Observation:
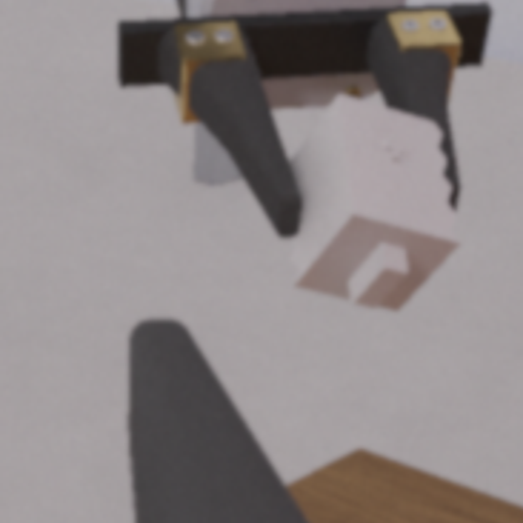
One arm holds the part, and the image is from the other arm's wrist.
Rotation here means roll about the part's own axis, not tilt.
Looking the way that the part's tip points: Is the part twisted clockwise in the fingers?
No
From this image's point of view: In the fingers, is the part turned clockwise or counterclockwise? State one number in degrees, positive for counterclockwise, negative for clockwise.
-20
